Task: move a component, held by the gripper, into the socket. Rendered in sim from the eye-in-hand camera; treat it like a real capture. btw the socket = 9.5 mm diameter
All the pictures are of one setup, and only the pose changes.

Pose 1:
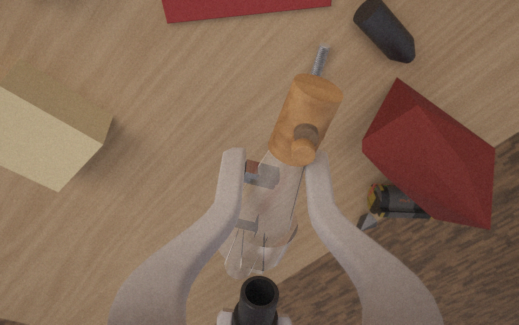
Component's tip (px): [237, 267]
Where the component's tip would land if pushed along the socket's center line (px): [235, 289]

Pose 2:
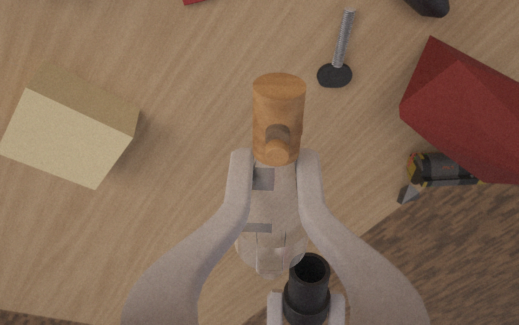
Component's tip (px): [269, 268]
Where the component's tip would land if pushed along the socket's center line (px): [269, 268]

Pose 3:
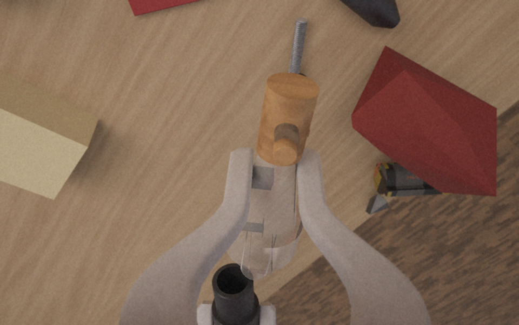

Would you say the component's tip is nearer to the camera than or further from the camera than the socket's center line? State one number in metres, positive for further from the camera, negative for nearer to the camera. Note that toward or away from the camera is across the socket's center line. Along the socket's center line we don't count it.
0.0021
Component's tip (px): [254, 268]
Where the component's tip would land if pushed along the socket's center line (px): [254, 271]

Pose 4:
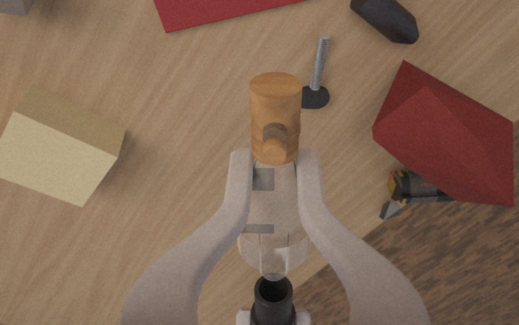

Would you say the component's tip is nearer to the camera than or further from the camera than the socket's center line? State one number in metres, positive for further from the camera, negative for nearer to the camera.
0.0000
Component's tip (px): [273, 269]
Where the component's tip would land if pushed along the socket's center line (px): [273, 288]

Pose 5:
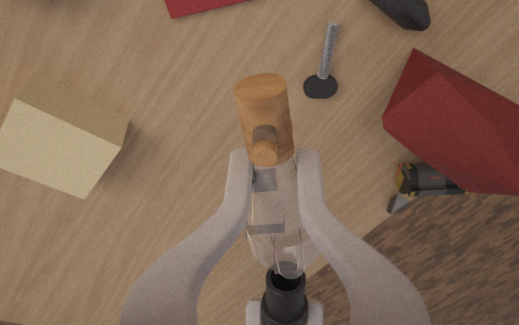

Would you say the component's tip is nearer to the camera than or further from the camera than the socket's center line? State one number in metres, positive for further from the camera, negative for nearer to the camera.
0.0010
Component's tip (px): [291, 267]
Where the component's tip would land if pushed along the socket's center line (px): [291, 275]

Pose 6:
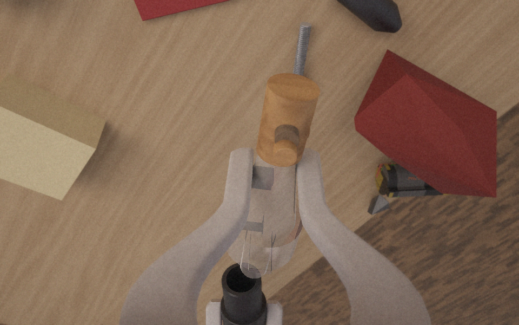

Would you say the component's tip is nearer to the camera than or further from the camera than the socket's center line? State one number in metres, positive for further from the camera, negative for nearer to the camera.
0.0005
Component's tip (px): [253, 266]
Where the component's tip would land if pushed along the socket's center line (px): [254, 276]

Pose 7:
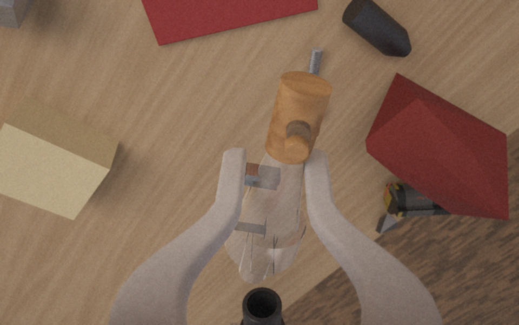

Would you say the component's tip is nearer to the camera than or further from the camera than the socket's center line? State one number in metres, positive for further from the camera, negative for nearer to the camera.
0.0028
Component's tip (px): [252, 272]
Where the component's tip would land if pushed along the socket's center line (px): [253, 296]

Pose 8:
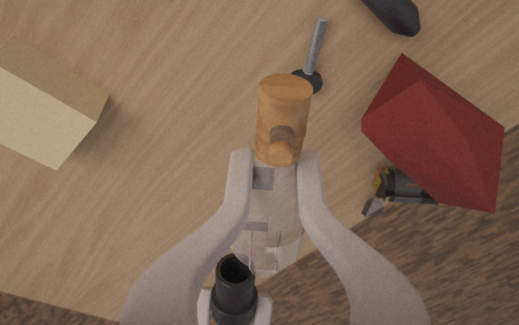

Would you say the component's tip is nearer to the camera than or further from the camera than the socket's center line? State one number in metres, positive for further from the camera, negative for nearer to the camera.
0.0008
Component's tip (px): [262, 266]
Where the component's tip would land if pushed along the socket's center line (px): [261, 269]
